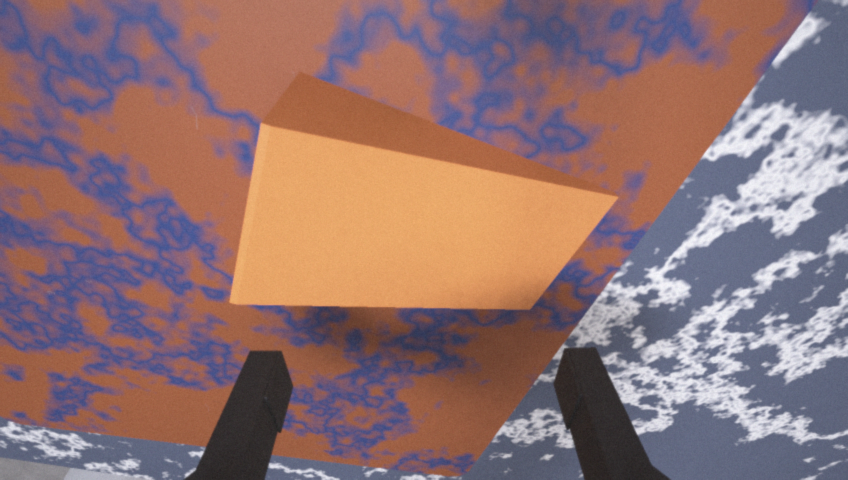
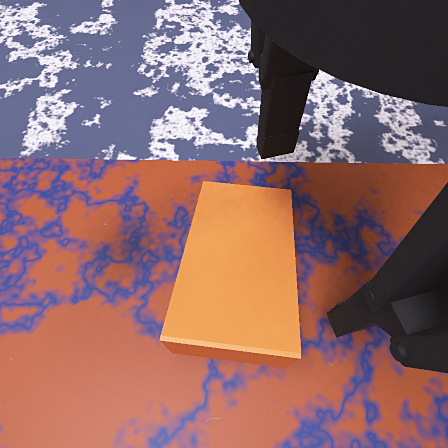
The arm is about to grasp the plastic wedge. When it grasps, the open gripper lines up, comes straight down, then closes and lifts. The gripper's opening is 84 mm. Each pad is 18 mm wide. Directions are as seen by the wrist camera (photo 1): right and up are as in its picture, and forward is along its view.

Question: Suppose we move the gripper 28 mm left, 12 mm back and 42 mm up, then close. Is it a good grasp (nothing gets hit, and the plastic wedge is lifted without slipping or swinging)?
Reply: No.

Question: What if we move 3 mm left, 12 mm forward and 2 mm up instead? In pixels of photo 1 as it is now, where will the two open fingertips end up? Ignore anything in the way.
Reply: [290, 353] and [538, 350]
